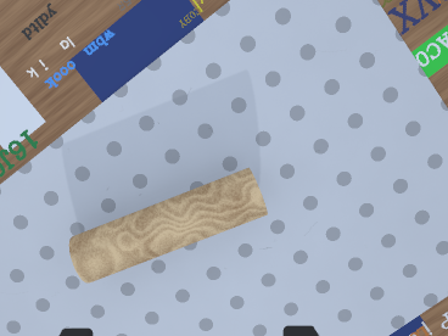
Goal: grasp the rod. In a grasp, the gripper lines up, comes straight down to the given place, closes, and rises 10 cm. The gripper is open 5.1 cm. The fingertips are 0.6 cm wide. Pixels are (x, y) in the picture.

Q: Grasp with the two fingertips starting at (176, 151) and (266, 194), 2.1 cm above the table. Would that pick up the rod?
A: No.
